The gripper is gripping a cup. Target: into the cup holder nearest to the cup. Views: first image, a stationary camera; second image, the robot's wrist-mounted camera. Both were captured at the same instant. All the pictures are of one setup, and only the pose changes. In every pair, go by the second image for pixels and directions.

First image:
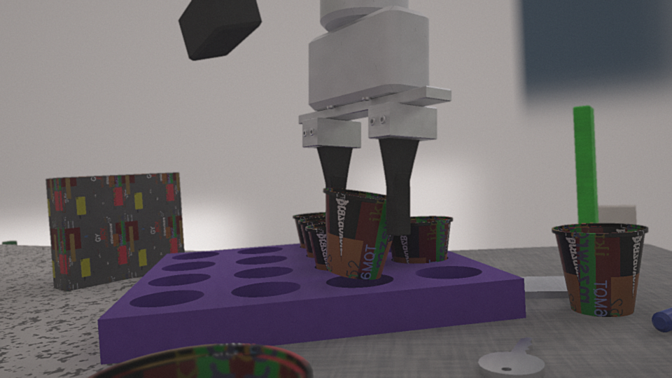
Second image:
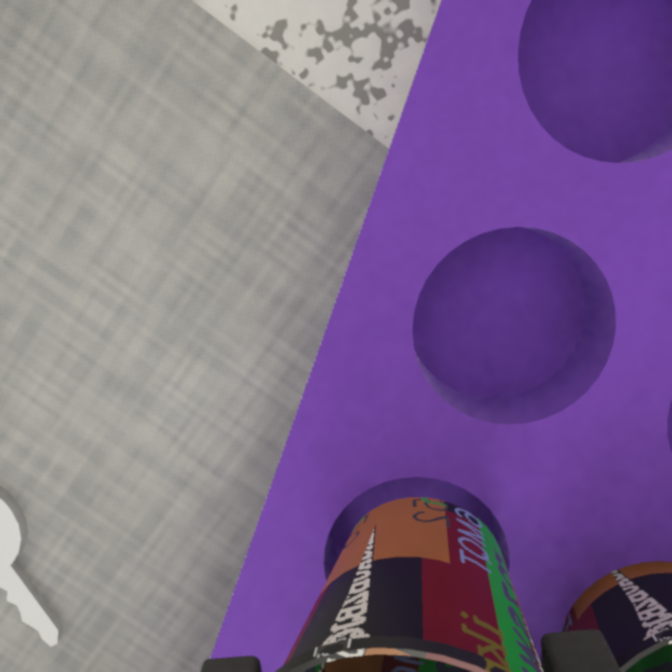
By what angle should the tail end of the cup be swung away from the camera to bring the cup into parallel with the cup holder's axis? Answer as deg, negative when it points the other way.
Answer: -8
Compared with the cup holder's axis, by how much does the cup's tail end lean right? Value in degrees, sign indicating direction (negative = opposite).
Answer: -9
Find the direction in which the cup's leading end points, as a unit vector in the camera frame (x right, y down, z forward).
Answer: [0.17, -0.34, 0.92]

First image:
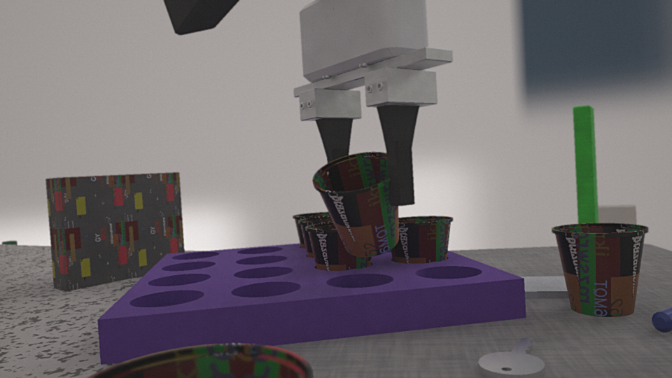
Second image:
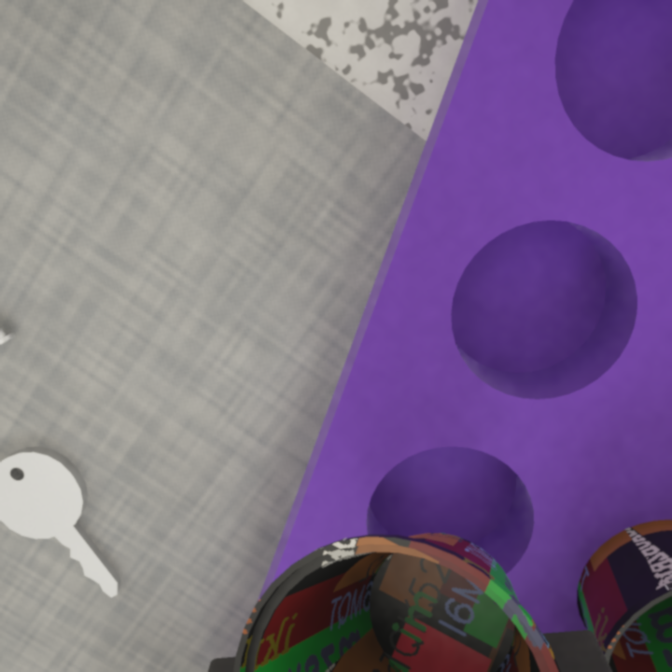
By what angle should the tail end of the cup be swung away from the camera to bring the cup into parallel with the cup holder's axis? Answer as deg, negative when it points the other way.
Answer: 23
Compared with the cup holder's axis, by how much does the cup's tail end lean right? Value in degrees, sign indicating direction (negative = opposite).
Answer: -11
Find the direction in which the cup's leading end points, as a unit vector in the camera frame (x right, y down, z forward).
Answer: [0.31, 0.09, 0.95]

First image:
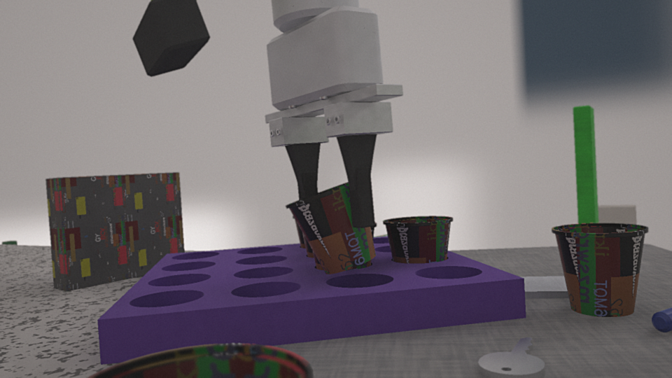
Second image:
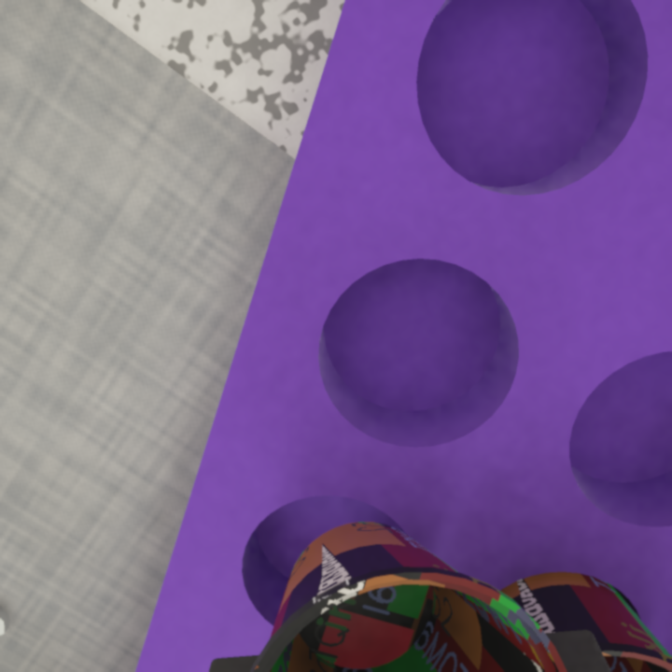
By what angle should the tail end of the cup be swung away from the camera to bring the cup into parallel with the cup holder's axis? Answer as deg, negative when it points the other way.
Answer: 15
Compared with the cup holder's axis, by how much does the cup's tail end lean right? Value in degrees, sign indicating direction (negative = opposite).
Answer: 8
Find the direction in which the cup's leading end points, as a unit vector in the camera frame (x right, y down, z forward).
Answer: [-0.10, -0.05, 0.99]

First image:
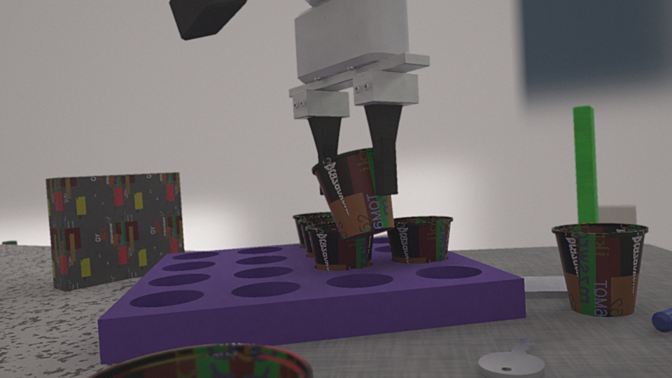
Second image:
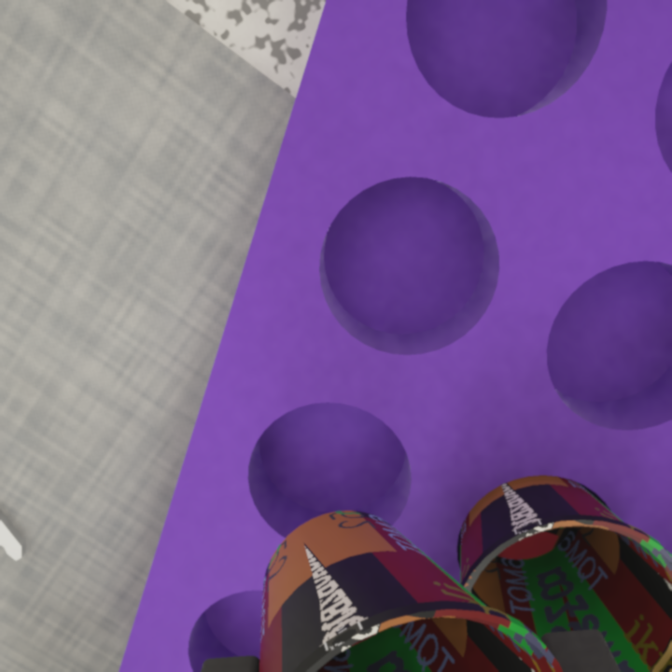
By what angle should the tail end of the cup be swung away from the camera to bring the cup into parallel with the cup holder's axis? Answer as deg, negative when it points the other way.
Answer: 4
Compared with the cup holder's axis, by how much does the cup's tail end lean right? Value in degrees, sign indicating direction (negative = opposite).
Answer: 16
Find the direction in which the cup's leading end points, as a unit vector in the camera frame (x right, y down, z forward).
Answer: [-0.24, -0.20, 0.95]
